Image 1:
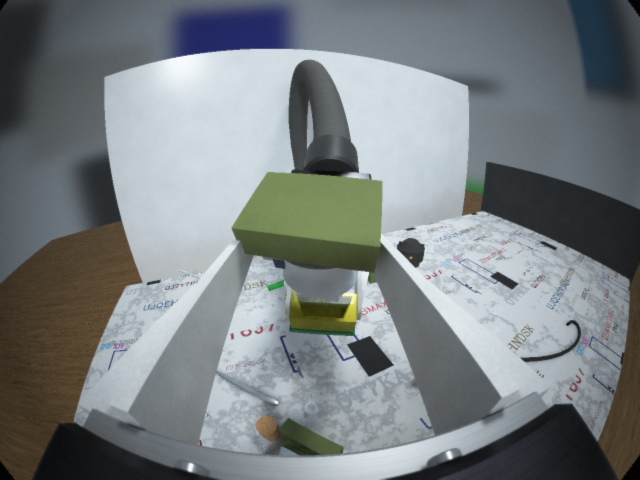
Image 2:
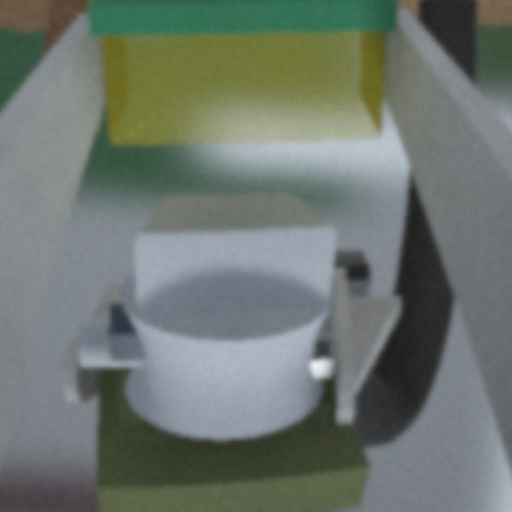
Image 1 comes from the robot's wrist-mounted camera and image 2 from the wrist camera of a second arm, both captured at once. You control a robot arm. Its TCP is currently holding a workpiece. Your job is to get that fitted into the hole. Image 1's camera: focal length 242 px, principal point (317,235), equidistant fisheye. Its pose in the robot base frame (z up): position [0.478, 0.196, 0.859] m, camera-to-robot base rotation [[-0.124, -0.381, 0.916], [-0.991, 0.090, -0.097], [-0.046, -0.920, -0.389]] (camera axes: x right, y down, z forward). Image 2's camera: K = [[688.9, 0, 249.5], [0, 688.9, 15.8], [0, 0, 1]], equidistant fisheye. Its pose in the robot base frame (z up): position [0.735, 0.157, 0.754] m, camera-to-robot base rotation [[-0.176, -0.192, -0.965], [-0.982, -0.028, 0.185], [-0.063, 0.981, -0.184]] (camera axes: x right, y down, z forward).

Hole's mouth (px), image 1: (323,306)
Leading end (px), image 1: (320,289)
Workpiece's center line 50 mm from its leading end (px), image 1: (315,236)
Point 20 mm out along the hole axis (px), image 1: (324,292)
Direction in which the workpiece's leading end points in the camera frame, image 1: [0.05, 0.68, 0.73]
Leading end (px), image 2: (232,211)
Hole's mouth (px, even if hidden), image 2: (245,118)
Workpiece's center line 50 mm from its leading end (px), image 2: (224,397)
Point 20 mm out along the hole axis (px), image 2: (247,213)
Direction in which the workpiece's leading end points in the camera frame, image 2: [0.05, -0.97, -0.23]
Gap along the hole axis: 17.9 mm
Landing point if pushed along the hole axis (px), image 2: (230,125)
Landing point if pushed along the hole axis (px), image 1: (320,301)
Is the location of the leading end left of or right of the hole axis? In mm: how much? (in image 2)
Left, 2.7 mm
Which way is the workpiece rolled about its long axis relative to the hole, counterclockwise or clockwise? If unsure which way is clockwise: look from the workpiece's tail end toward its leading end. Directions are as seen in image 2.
Clockwise
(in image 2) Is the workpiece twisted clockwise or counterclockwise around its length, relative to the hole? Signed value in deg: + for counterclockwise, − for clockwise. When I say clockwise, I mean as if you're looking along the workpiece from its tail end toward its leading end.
-8
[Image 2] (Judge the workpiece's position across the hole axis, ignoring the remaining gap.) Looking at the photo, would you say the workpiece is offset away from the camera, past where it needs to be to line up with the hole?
No
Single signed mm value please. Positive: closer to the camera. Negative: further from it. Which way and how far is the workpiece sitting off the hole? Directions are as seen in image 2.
3.0
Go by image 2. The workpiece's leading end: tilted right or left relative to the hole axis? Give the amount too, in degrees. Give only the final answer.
Right, 4°
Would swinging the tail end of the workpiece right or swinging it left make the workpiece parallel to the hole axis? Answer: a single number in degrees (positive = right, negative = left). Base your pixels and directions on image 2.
+4
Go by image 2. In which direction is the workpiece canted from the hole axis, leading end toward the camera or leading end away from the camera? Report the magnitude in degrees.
0°
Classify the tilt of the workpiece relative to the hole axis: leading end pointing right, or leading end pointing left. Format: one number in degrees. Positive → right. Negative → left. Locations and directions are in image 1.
+4
